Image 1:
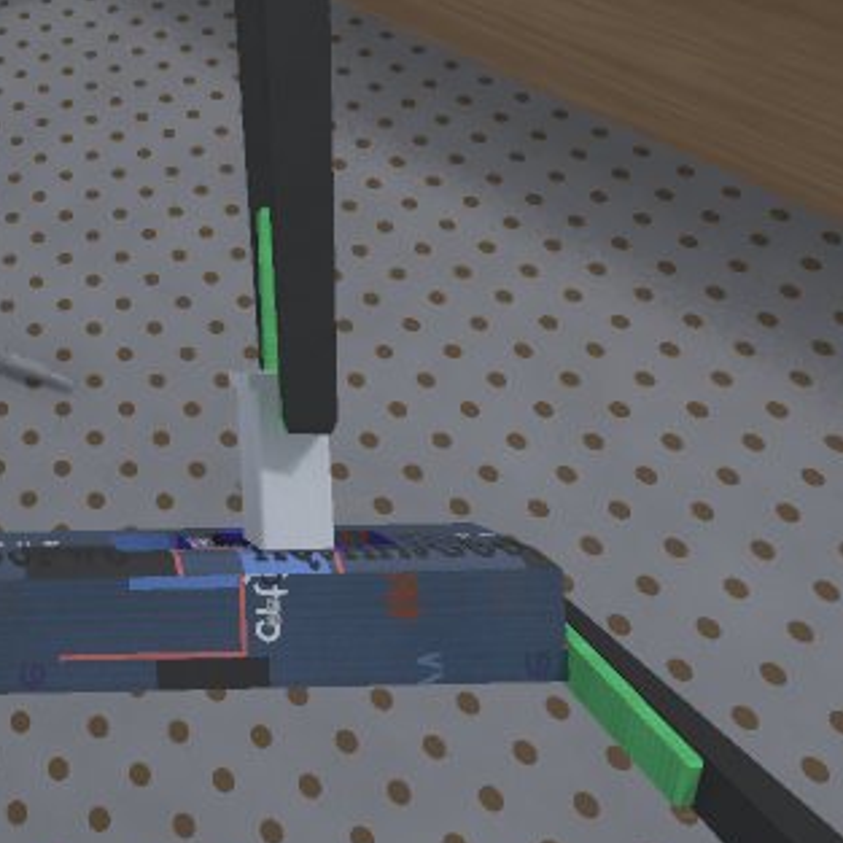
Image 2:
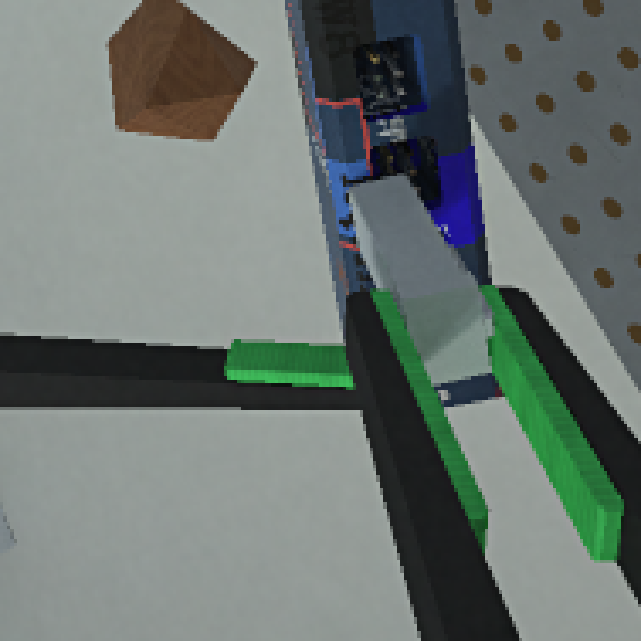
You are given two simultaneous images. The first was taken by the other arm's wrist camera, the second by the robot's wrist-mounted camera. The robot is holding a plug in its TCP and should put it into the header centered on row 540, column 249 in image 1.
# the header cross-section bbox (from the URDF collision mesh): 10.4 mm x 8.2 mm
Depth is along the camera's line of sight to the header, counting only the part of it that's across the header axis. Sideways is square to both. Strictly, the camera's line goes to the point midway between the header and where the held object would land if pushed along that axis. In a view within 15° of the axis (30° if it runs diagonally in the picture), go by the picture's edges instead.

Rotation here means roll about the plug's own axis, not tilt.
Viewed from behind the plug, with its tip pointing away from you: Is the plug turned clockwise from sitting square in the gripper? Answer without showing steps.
No
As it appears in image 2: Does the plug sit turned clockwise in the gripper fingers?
No
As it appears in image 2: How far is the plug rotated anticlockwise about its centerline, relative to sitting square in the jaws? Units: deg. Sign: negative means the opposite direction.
12
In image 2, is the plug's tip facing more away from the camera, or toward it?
Away
